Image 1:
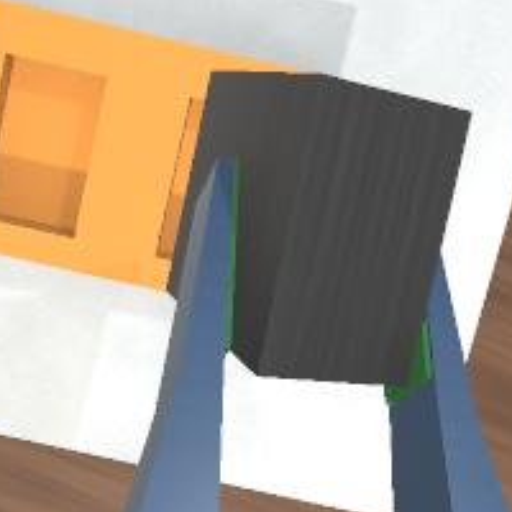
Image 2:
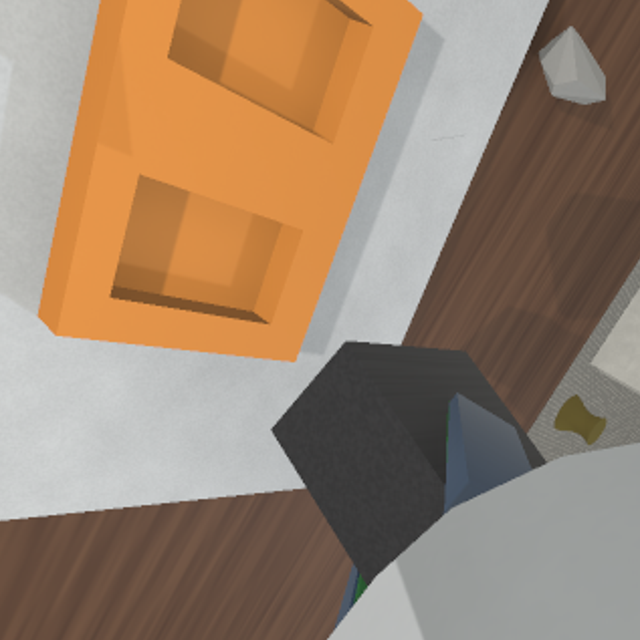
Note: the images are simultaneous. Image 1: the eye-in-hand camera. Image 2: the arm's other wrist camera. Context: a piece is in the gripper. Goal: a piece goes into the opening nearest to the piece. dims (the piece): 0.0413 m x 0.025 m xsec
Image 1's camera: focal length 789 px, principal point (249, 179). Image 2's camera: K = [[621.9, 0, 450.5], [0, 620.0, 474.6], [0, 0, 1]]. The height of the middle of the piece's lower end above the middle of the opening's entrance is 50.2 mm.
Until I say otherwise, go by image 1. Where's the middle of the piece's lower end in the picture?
(249, 191)
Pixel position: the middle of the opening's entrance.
(221, 189)
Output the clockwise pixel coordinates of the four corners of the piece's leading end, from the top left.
(210, 69), (329, 98), (285, 304), (165, 290)
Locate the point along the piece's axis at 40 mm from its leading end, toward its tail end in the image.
(355, 234)
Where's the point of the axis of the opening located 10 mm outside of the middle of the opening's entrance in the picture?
(220, 196)
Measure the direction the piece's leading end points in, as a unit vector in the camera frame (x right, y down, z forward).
[-0.38, -0.14, 0.91]
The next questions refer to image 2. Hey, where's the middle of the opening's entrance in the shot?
(215, 260)
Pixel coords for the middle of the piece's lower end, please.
(376, 386)
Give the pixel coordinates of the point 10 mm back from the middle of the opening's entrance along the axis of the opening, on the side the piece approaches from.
(239, 278)
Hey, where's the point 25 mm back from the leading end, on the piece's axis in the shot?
(441, 483)
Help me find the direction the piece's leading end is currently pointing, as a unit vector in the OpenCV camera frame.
[-0.55, -0.81, 0.21]
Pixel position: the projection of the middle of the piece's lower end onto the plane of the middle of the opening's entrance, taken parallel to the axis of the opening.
(241, 288)
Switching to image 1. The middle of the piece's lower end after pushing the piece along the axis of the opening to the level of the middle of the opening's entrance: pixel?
(249, 159)
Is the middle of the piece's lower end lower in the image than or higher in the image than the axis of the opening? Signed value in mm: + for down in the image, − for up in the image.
-8
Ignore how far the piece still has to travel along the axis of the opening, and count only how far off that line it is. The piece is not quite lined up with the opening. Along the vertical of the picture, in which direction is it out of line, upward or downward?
Upward
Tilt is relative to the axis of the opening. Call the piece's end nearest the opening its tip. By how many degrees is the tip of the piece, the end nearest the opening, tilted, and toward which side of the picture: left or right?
22° to the left
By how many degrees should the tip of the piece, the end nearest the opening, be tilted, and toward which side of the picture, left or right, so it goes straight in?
22° to the right
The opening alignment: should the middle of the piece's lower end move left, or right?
Left
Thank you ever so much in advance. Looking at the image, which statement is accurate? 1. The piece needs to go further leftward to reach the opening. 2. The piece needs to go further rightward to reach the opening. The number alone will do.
1
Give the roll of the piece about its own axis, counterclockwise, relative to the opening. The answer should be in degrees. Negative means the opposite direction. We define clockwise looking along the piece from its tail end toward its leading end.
0
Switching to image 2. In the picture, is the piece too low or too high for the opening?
It's too low in the picture.
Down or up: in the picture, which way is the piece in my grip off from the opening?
down
